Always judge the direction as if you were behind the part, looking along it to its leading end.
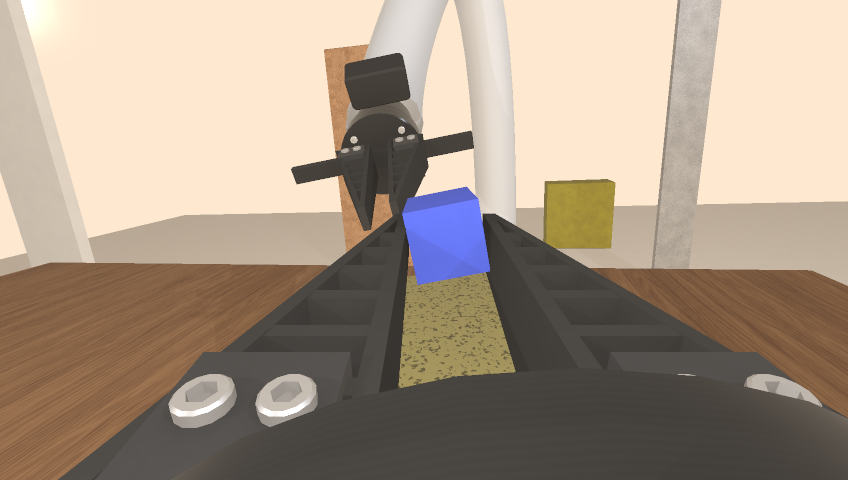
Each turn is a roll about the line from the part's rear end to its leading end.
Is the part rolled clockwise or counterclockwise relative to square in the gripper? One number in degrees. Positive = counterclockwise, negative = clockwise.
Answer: 11
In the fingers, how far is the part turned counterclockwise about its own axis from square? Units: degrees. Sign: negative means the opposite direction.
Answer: 11
